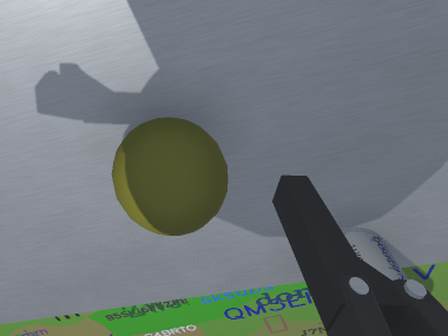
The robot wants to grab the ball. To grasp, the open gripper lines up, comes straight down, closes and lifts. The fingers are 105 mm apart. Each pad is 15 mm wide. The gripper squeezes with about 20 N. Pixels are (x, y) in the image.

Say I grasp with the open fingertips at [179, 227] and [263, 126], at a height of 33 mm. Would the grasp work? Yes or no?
No
